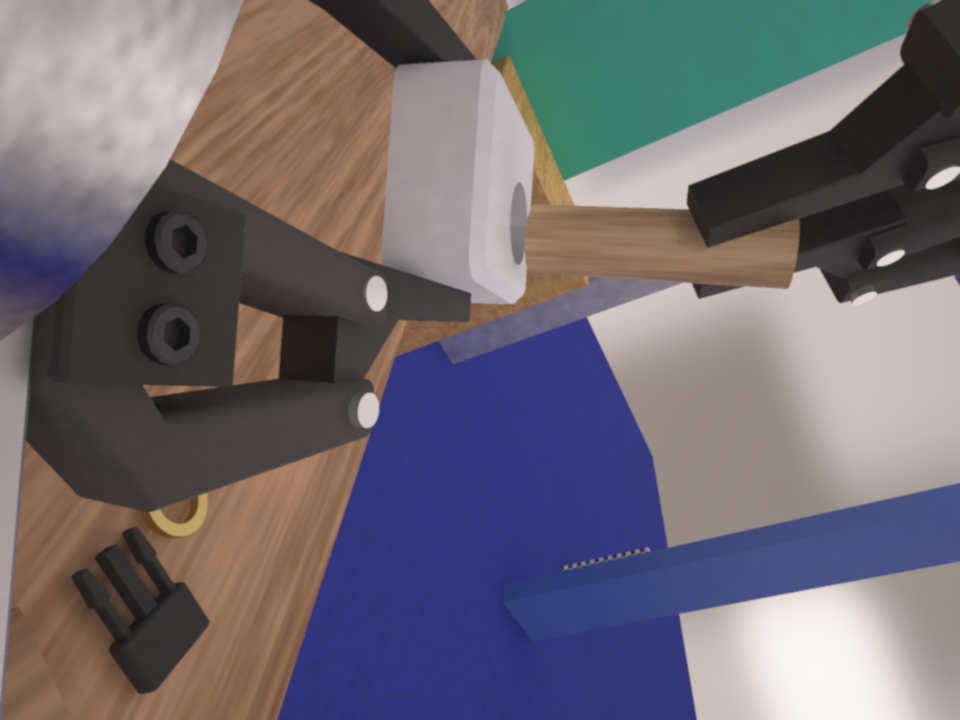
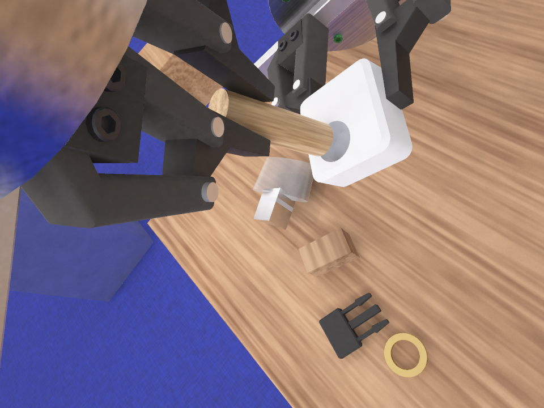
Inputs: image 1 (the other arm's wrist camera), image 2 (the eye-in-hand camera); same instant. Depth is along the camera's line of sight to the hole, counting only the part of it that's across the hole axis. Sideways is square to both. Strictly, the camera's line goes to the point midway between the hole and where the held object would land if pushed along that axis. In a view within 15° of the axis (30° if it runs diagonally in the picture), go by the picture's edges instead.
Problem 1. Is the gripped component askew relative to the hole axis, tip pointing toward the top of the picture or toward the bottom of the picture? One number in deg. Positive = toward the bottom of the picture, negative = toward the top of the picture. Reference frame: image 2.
-1
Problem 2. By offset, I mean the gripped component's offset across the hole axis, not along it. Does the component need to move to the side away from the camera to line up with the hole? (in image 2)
No
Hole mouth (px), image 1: (519, 223)
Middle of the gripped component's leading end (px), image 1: (532, 239)
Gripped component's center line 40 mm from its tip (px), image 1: (770, 250)
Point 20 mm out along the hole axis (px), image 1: (630, 224)
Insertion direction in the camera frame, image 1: [-0.96, -0.06, 0.26]
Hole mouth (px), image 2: (333, 141)
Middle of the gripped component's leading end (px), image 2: (320, 139)
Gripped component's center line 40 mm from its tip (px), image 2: (226, 112)
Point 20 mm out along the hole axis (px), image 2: (293, 128)
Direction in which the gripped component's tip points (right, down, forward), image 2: [0.78, 0.10, 0.62]
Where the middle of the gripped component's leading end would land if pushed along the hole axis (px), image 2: (325, 141)
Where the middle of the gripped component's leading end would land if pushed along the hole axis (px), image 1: (516, 238)
